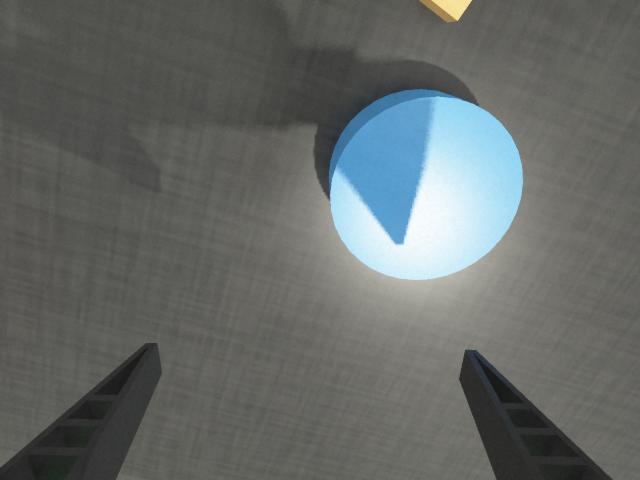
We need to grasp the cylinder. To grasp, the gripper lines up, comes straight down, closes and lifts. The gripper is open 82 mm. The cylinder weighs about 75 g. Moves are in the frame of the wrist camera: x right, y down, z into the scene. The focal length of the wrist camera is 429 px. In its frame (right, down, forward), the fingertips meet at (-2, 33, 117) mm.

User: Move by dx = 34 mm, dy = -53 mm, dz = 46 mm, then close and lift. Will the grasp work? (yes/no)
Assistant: yes

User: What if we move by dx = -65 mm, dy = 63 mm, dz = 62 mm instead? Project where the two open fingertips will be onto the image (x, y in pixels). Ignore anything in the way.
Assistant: (58, 468) and (256, 472)

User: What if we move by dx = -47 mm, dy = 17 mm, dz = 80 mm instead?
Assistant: (122, 346) and (302, 350)
